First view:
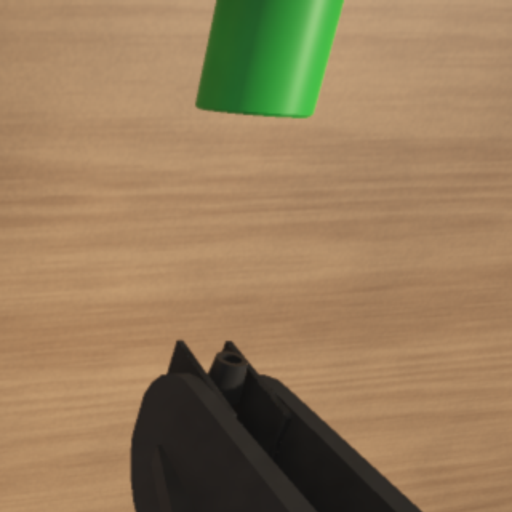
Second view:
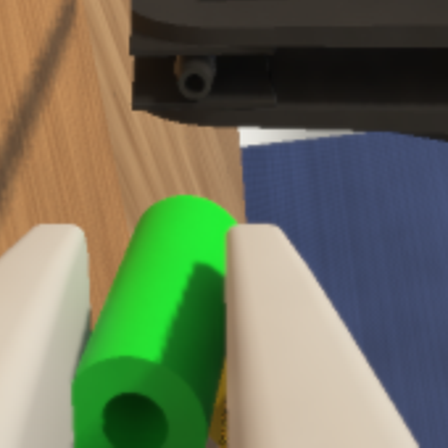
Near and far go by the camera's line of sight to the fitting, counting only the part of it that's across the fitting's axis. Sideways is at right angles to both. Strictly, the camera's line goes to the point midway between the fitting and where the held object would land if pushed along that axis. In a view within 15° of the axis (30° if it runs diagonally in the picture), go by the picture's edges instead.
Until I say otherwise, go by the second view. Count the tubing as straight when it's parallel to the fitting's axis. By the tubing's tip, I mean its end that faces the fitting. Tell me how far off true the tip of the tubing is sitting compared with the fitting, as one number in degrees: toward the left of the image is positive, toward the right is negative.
-7°
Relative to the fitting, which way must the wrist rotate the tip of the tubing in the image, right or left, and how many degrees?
Left, 7 degrees
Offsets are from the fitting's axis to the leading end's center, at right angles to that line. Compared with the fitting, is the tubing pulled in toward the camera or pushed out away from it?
Pushed out
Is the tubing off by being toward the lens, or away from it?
Away from the lens, 6 mm.
